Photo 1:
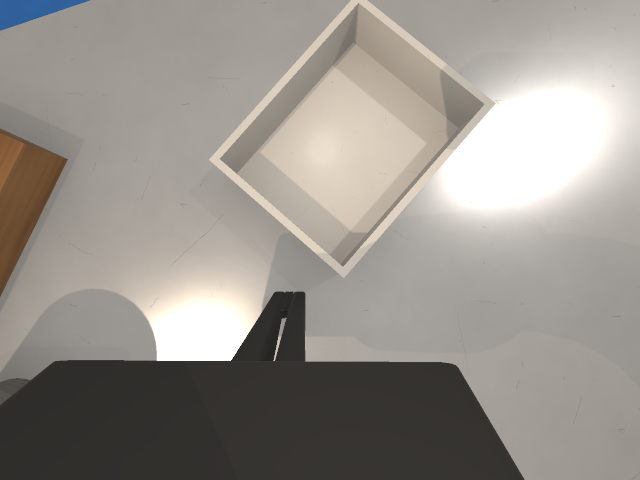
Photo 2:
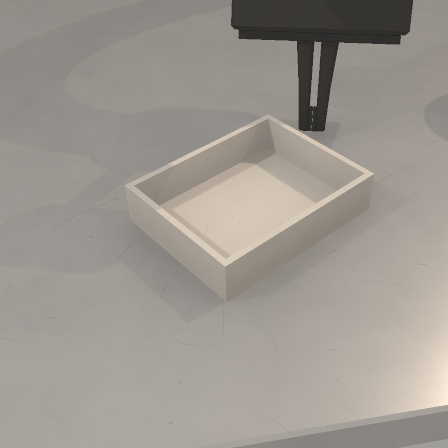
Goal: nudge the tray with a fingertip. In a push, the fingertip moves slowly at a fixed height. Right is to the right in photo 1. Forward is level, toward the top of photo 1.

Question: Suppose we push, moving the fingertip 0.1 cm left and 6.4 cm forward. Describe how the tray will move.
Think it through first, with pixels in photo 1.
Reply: The push goes from (289, 295) to (287, 186).
In photo 1, it goes mostly up.
The center of mass is at (347, 146).
The push's line passes left of the center of mass.
Pushing up, left of the center of mass, turns it clockwise.
Answer: It slides, and turns clockwise by about 15° (seen from above).
